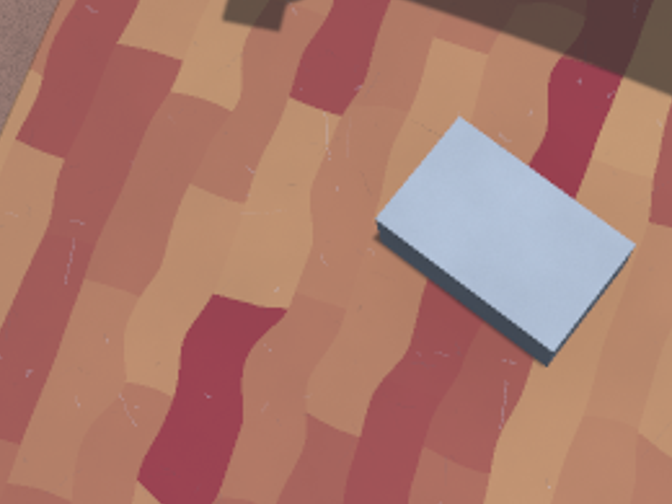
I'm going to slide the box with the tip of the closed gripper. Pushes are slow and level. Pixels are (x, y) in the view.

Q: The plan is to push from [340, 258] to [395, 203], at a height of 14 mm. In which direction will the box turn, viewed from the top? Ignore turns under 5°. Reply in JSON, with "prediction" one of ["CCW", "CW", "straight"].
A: {"prediction": "CW"}
